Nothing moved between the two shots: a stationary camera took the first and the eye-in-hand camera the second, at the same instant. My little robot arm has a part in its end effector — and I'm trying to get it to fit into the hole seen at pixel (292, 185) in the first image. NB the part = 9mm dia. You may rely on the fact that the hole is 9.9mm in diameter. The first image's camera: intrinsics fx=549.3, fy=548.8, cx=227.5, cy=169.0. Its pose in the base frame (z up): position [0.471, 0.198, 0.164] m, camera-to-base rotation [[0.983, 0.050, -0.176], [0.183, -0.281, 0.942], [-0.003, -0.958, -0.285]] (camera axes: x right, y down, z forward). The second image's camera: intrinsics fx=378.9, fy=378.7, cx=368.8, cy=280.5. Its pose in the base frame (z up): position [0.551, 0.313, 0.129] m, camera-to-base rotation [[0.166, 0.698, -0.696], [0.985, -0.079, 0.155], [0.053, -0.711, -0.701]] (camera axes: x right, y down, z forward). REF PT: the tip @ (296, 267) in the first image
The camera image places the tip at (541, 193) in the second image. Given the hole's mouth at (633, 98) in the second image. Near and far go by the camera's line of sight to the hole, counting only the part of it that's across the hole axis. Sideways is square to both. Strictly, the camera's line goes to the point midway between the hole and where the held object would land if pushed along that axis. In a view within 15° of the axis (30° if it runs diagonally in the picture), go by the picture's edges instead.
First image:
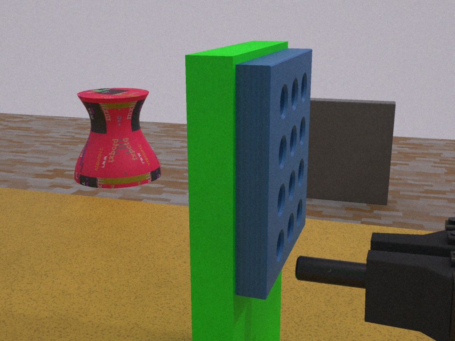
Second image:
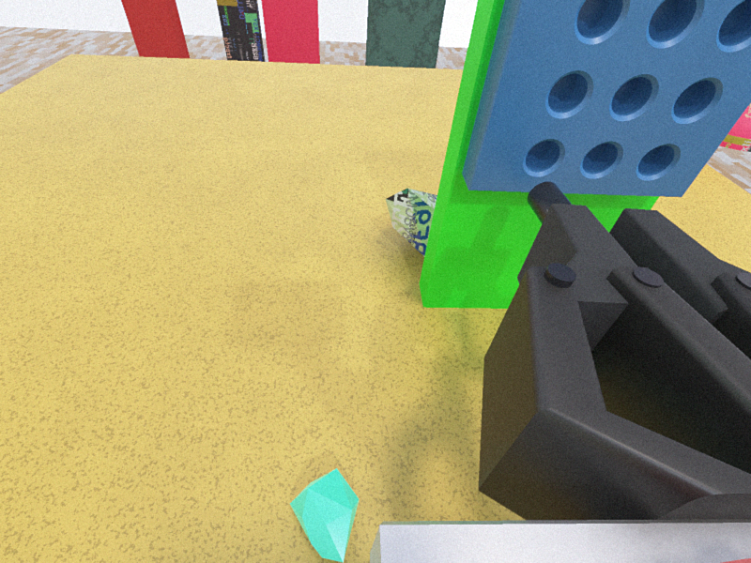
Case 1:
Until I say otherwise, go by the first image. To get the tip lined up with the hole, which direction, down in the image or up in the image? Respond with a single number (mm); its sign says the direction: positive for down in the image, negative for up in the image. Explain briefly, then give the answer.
Tip at (296, 267), hole at (292, 185)
Gap along the axis ≈ 6.4 mm
Pushed straight in, it lands at (279, 265)
Its miss has a component of 80.7 px down in the image
Scale that way ≈ 2.65 px/mm
Offset = 80.7 / 2.65 = 30.5 mm
Answer: -30.5
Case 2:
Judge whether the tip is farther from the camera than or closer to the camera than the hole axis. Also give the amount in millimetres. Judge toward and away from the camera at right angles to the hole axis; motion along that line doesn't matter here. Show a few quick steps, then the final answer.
The first image: tip at (296, 267), hole at (292, 185)
The second image: tip at (541, 193), hole at (633, 98)
Let g be the gap along the axis, d the offset away from the first image's camera, and s the offset downward in the first image
s ≈ 30.4 mm
In the first image it looks 4.6 mm out along the axis: 0.98 g + 0.19 d - 0.01 s = 4.6
In the second image it looks -0.9 mm out along the axis: 0.62 g + 0.79 d + 0.01 s = -0.9
Solving: g = 6.3 mm, d = -6.4 mm
Answer: Closer, 6.4 mm
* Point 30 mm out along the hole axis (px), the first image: (371, 193)
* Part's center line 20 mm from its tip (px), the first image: (352, 274)
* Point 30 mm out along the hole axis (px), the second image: (708, 150)
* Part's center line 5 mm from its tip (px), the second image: (548, 202)
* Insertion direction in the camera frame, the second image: [-0.03, -0.70, 0.71]
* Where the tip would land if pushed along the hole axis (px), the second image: (534, 182)
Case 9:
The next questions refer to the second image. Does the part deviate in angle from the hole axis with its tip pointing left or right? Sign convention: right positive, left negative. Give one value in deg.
-1
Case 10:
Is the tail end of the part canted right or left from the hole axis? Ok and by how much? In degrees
Right, 1 degree
